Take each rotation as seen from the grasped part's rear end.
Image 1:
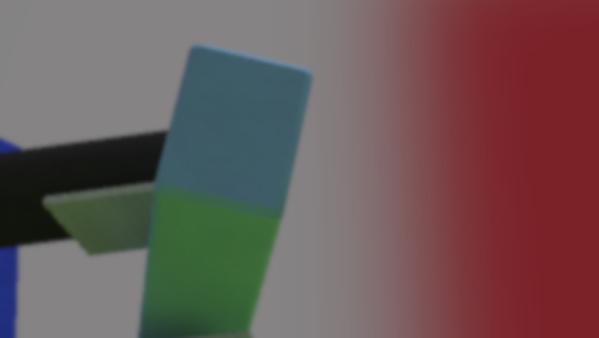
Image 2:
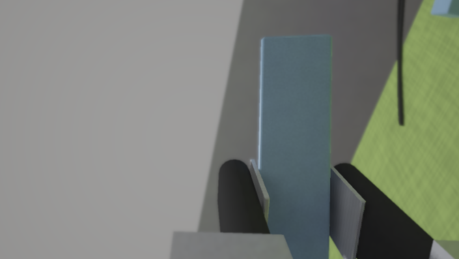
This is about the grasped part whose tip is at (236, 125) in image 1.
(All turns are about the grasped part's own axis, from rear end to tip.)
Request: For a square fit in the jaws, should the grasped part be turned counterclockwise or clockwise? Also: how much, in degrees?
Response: clockwise, 13°
